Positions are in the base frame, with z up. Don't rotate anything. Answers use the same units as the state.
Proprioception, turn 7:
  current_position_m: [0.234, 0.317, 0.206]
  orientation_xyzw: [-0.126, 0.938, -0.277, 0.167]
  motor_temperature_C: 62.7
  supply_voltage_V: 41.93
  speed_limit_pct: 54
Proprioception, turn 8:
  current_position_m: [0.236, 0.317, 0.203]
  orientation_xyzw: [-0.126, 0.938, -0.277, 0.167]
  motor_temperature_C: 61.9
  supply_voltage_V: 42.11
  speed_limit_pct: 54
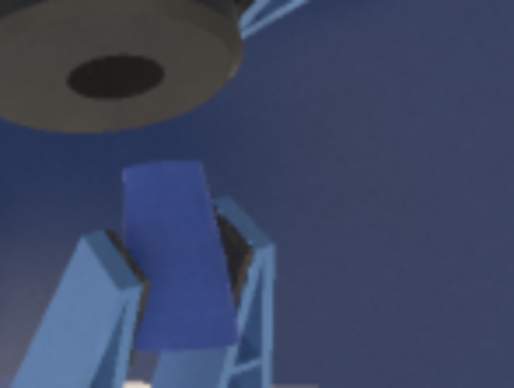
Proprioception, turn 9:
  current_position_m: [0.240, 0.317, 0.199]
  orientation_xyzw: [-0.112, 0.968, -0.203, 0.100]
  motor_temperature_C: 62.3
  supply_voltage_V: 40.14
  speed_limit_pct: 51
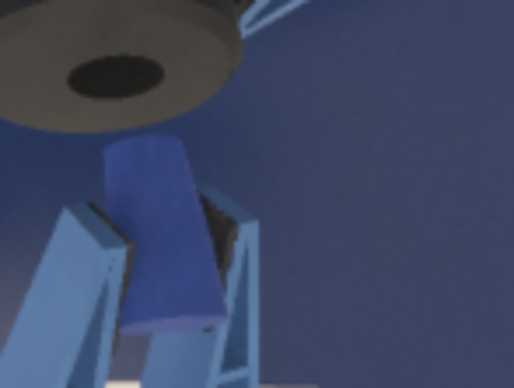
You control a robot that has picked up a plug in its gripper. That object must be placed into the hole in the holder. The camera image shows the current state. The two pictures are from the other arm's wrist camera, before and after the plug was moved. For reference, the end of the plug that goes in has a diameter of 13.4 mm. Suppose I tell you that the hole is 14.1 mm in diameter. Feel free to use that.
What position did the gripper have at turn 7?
[0.234, 0.317, 0.206]

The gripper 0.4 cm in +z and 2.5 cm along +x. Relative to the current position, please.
[0.025, 0.000, 0.004]
